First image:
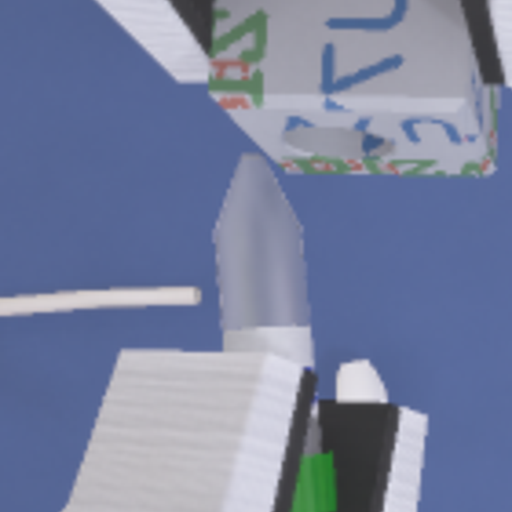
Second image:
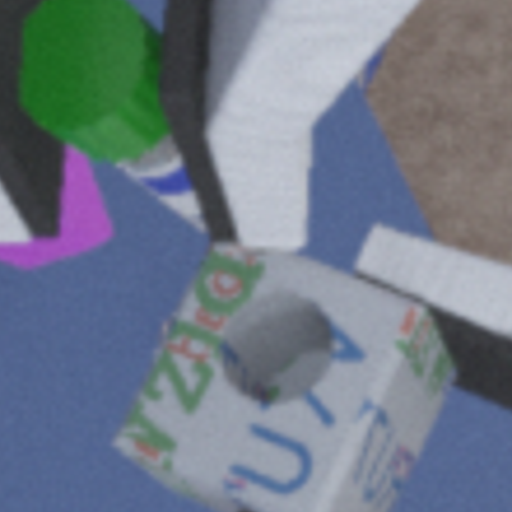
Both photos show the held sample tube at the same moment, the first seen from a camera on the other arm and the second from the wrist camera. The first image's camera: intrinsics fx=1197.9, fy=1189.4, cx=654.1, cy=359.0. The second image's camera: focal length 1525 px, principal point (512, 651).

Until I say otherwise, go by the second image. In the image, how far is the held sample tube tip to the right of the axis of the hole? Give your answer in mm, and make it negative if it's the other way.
1
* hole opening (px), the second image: (275, 345)
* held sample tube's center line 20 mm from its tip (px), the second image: (202, 164)
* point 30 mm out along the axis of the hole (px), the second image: (177, 219)
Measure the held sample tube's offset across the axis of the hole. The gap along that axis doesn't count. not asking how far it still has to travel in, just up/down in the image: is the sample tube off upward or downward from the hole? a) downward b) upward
b
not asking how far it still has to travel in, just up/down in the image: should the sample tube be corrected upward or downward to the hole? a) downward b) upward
a
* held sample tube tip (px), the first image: (251, 156)
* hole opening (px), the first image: (338, 145)
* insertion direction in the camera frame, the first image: [0.02, -0.99, 0.14]
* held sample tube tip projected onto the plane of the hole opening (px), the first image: (252, 153)
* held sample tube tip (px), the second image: (289, 240)
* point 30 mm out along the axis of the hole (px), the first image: (323, 412)
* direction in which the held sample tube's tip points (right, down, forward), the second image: [0.26, 0.09, 0.96]
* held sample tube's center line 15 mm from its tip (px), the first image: (263, 286)
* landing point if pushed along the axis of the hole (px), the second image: (289, 241)
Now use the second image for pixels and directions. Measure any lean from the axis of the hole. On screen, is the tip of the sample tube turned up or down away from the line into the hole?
up
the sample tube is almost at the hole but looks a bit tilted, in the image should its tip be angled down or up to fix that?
its tip should be angled down.
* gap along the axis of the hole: 0 mm
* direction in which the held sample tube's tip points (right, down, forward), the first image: [-0.10, -0.99, 0.04]
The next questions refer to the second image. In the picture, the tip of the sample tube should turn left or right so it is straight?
left
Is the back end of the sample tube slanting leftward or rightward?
It slants leftward.
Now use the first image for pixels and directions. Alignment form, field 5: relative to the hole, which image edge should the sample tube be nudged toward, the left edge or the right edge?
Right edge
